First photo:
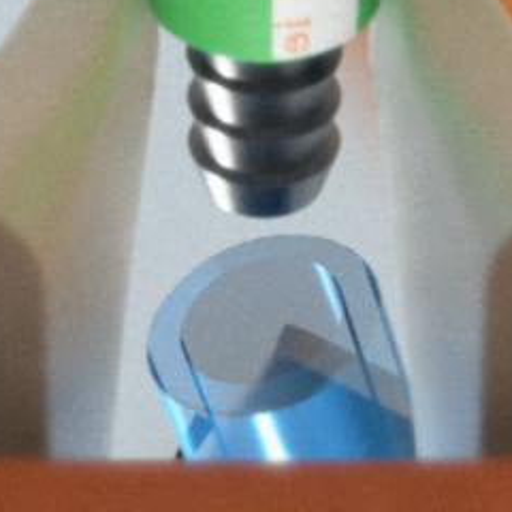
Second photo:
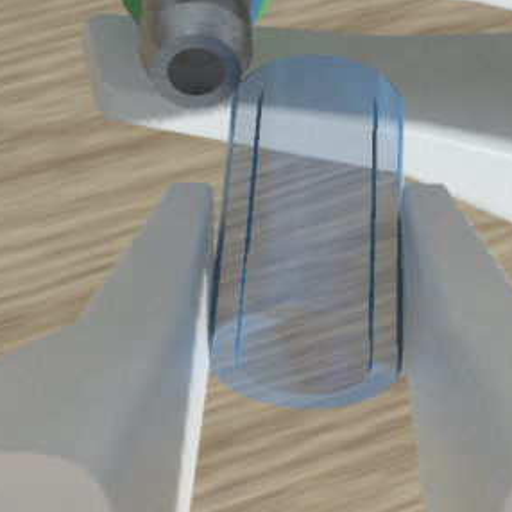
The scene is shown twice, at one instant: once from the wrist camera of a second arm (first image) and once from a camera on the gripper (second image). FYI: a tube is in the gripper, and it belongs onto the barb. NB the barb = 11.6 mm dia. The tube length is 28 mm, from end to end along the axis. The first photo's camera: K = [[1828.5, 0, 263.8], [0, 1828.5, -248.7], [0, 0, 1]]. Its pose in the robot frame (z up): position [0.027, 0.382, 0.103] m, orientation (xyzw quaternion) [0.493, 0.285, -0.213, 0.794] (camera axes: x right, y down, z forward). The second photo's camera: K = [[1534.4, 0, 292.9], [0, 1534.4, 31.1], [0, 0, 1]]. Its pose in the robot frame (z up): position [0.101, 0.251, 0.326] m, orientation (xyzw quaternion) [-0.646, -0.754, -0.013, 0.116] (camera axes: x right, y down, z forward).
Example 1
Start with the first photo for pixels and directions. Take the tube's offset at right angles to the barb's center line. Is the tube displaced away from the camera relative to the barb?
No

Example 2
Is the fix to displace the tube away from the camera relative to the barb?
Yes

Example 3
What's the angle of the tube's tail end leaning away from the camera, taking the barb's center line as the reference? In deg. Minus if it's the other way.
+2

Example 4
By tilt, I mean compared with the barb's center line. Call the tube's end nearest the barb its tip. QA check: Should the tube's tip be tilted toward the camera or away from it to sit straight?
The tip should be tilted 2° away from the camera.

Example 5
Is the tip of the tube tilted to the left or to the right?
The tip is tilted to the left.
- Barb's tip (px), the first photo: (264, 179)
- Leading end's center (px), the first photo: (261, 317)
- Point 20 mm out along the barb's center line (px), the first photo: (264, 378)
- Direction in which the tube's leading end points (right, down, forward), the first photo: [-0.26, -0.86, -0.43]
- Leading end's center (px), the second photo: (317, 109)
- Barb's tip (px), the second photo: (196, 72)
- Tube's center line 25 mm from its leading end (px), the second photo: (305, 326)
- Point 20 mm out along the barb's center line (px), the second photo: (196, 200)
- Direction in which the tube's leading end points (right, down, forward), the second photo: [0.05, -0.74, 0.67]
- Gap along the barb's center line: 2 mm
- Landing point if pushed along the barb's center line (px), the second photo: (315, 95)
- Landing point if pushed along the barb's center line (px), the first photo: (261, 292)

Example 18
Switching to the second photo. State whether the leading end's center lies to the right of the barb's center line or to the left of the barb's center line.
Right
